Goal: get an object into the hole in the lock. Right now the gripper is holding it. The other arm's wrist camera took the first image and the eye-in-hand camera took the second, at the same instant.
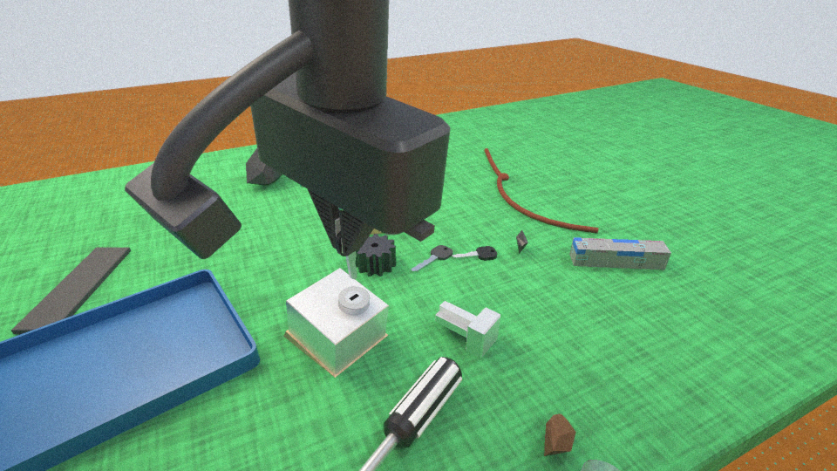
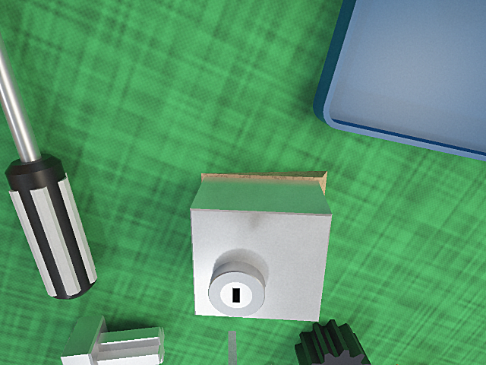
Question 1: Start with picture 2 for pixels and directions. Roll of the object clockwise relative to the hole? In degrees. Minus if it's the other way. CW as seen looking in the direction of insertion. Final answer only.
-1

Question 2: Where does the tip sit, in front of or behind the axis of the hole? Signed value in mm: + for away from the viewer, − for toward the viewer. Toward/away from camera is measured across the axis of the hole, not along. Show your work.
Picture 2: tip at (232, 333), hole at (236, 295)
Picture 1: tip at (354, 278), hole at (354, 297)
Let g be the gap along the axis, d the offset away from picture 2's camera, and s the offset to the right in picture 2
s ≈ 0.0 mm
In picture 2 it looks 12.8 mm out along the axis: 0.65 g + 0.76 d = 12.8
In picture 1 it looks -0.2 mm across the axis (right is positive): 0.77 d - 0.64 s = -0.2
Solving: g = 20.0 mm, d = -0.3 mm
So: -0.3

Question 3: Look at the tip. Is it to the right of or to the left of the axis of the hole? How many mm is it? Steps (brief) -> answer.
Tip at (232, 333), hole at (236, 295)
Gap along the axis ≈ 20.1 mm
Pushed straight in, it lands at (236, 294)
Its miss has a component of 0.1 px to the left
Scale that way ≈ 2.45 px/mm
Offset = 0.1 / 2.45 = 0.0 mm
So: 0.0 mm

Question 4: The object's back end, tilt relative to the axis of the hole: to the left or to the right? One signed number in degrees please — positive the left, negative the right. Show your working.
Tip at (232, 333)
10 mm back along its center line: (232, 354)
If it were straight, that would be at (229, 357)
The difference has a component of 2.8 px to the right
At about 3.08 px/mm, that's 2.8 / 3.08 = 0.9 mm
Its back end leans asin(0.9 / 10) = 5° that way, so its tip points to the left
So: -5

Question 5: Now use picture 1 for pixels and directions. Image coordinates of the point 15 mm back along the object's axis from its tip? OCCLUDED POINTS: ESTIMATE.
(352, 262)

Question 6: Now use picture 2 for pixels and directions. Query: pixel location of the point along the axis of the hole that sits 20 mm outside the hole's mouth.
(232, 333)

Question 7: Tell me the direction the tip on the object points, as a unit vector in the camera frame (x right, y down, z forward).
[-0.04, -0.27, 0.96]

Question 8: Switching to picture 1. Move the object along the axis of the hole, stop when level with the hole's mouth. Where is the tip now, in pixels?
(353, 297)

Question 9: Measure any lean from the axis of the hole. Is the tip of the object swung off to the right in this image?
Yes.

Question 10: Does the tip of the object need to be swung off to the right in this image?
No.
